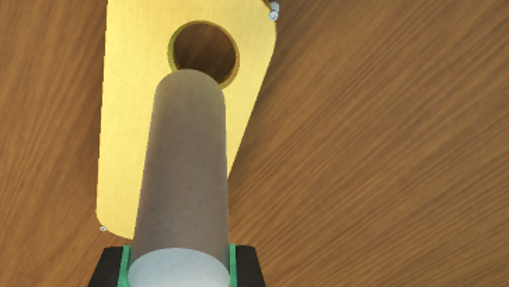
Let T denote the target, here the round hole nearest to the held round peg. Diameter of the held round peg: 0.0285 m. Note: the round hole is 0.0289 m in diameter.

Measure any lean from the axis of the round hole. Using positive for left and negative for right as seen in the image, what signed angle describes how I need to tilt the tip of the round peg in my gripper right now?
-4.8°

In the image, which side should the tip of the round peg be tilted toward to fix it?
Right

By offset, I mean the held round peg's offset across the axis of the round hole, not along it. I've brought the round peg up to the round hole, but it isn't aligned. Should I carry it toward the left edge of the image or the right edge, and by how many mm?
The right edge, 1.9 mm

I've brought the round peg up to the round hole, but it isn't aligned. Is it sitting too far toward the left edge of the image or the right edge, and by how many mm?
The left edge, 1.9 mm
